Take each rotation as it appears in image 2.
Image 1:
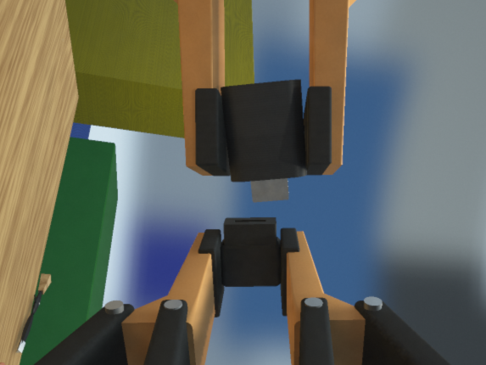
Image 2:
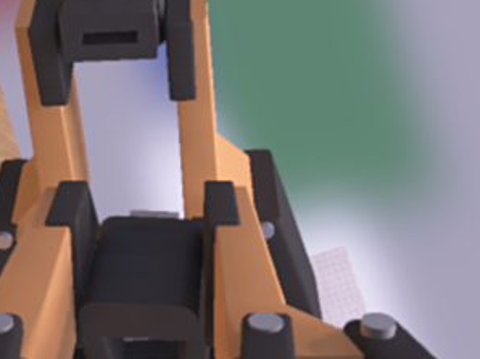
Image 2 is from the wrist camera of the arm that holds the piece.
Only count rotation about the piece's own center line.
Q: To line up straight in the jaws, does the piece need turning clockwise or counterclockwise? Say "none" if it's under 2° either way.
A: none
